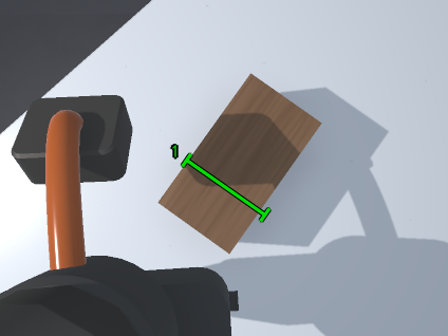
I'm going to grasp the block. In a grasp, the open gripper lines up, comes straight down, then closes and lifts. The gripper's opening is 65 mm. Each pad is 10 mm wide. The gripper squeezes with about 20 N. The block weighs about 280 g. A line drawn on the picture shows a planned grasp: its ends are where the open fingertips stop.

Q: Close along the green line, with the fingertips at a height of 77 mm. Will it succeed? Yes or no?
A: No
